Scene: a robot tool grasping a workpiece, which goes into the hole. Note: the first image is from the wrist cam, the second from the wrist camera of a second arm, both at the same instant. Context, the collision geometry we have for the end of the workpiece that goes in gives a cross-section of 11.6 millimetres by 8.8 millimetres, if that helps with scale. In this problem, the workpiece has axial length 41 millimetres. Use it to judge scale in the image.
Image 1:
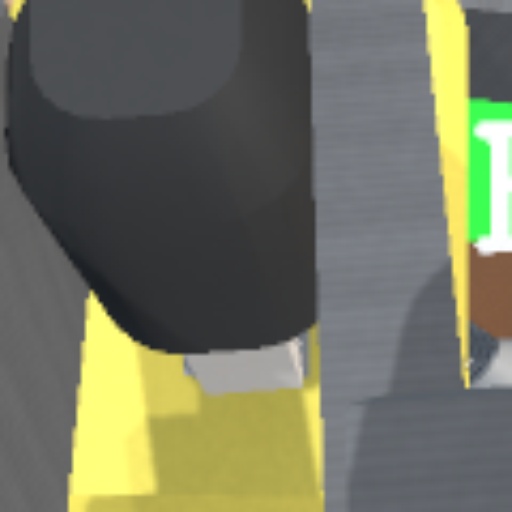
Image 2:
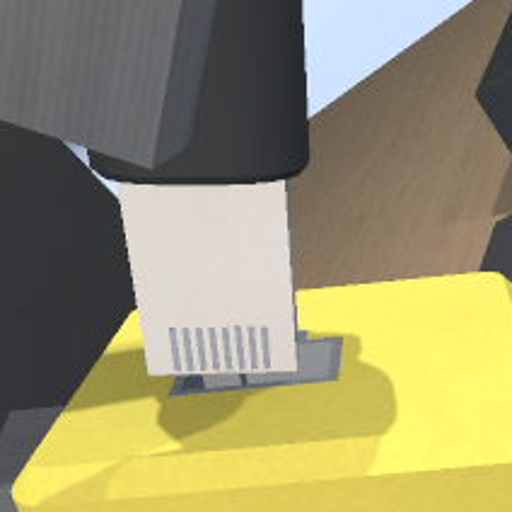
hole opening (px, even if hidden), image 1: [248, 280]
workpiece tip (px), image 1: [252, 311]
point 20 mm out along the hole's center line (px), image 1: [220, 203]
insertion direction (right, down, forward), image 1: [-0.01, 0.26, 0.96]
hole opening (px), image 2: [259, 365]
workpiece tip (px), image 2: [227, 360]
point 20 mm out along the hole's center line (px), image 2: [201, 103]
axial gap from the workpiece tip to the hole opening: 0.9 mm
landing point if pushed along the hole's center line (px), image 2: [229, 370]
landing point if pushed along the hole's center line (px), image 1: [253, 314]
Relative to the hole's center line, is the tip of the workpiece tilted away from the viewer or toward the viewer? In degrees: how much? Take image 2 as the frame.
1° toward
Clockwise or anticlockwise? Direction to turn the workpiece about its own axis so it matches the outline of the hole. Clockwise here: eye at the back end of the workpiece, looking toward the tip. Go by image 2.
clockwise
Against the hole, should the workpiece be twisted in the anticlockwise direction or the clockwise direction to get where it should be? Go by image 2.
clockwise
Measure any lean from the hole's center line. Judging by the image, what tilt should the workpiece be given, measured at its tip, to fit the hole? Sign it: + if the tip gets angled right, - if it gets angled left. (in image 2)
7°
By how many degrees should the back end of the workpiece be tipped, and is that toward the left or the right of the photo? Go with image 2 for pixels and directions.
7°, toward the left.
